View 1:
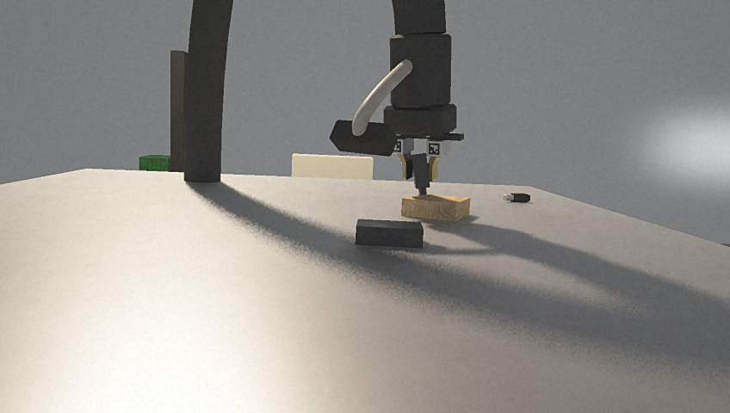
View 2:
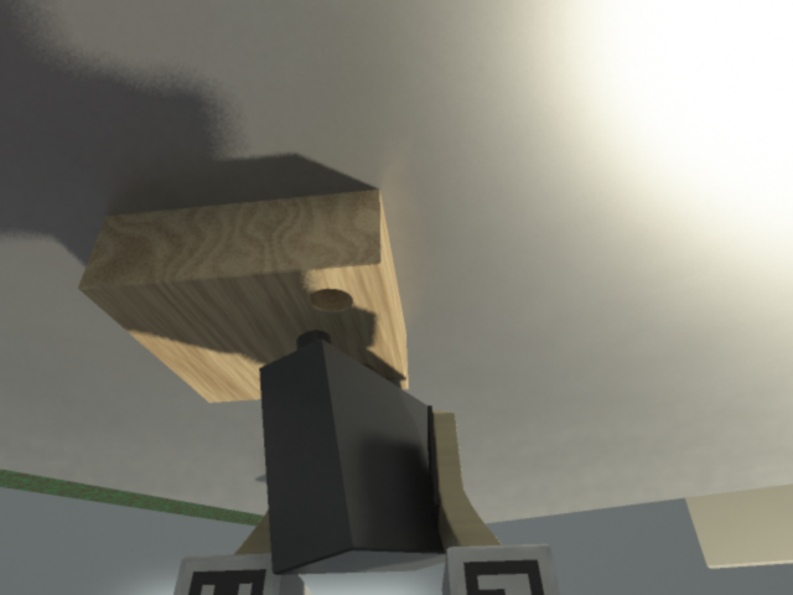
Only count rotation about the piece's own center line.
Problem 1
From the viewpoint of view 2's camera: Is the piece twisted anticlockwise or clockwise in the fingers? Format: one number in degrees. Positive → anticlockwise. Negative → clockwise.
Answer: 25.0
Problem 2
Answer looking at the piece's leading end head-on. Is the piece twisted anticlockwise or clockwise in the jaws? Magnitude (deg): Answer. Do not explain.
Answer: clockwise, 25.0 deg
